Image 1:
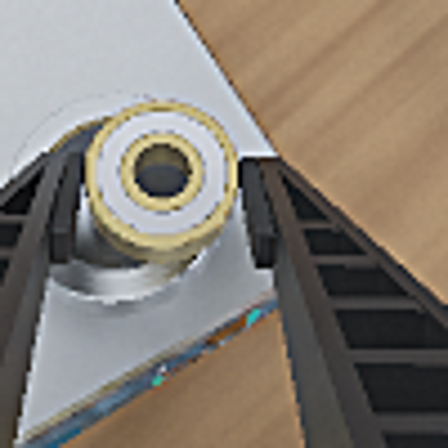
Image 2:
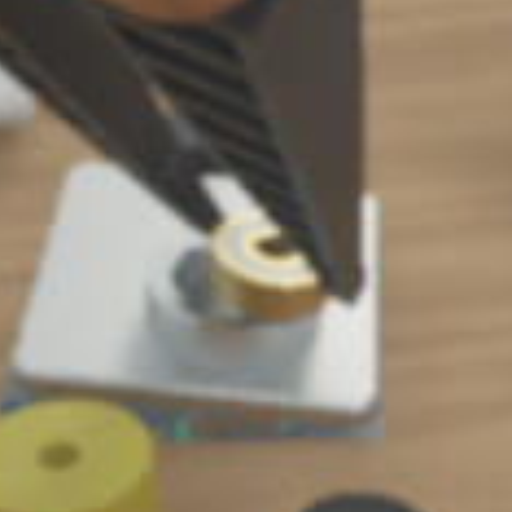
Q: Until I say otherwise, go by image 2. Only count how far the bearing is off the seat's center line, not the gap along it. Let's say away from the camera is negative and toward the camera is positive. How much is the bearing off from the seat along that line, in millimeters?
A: +3.7 mm
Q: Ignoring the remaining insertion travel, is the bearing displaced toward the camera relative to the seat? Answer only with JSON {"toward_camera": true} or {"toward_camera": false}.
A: {"toward_camera": true}
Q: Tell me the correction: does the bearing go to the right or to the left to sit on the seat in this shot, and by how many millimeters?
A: To the left, 5.9 millimeters
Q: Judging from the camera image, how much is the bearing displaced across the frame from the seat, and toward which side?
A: 5.9 mm toward the right
